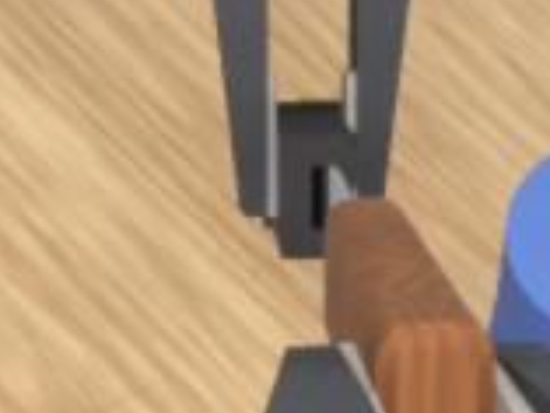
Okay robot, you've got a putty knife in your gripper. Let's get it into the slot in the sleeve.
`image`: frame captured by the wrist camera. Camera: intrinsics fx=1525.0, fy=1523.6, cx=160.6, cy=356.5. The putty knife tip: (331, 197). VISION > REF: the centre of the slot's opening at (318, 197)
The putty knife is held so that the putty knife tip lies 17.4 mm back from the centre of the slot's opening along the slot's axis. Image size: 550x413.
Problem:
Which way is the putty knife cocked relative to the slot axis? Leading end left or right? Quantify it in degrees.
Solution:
1° right
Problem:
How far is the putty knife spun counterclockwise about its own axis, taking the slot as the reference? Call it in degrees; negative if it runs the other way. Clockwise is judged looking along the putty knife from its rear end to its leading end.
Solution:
0
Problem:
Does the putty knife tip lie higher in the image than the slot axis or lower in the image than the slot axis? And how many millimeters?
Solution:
2.9 mm higher
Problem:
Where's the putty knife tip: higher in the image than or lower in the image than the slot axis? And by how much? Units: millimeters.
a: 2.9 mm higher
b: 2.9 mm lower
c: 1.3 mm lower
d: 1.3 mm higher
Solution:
a
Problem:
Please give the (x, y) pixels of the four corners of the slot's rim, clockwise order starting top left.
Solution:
(311, 165), (324, 165), (324, 228), (311, 229)
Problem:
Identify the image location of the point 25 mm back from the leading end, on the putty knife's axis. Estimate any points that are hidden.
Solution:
(342, 220)
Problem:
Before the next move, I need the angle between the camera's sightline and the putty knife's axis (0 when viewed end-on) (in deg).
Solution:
10
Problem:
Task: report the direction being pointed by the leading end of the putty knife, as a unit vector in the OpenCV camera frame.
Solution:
[0.04, -0.26, 0.96]
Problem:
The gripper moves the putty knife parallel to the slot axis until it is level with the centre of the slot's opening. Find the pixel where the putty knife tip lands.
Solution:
(324, 183)
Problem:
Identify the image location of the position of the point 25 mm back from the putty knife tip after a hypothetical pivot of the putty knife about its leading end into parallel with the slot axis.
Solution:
(344, 220)
